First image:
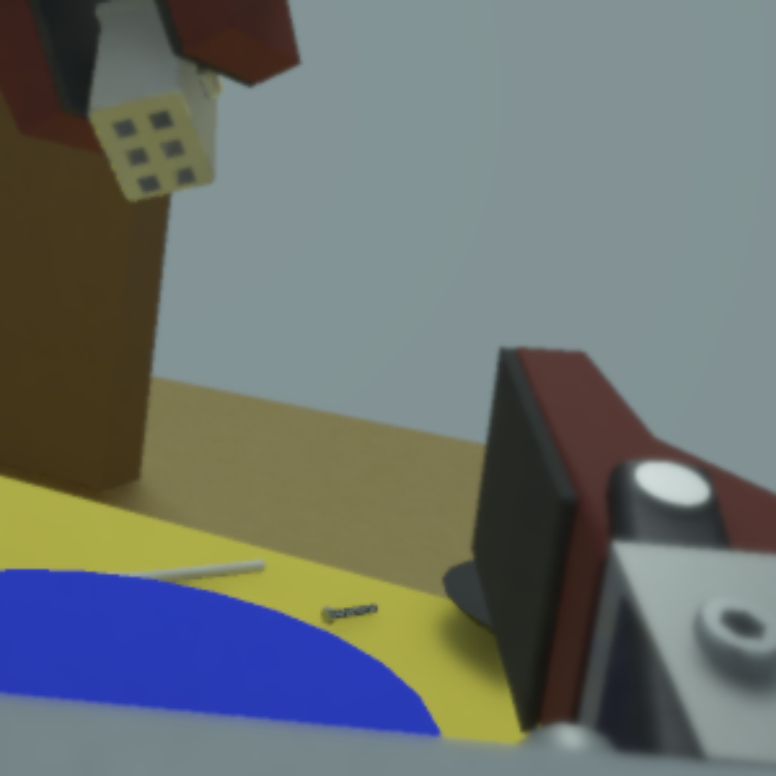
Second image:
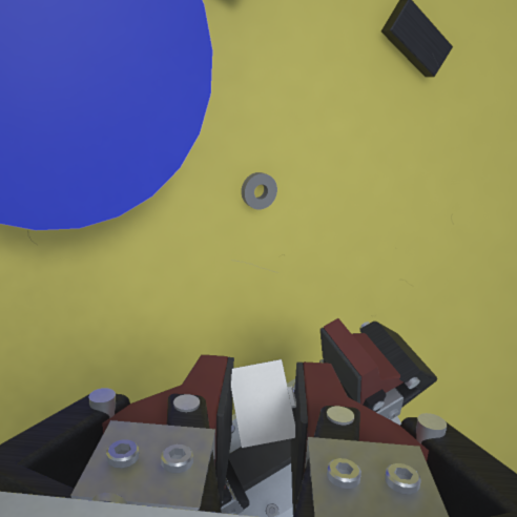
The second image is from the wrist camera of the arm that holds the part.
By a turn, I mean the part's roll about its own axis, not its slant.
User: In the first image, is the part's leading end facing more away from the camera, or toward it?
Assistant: Toward

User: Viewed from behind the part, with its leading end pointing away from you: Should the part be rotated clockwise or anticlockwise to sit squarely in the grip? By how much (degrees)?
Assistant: Clockwise, 14.5 degrees

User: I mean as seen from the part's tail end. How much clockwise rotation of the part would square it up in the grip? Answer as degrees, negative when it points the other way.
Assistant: +14.5

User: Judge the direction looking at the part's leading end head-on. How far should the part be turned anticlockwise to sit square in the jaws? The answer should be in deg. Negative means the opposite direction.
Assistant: +14.5

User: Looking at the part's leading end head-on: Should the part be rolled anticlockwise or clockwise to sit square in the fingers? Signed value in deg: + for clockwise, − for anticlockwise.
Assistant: -14.5
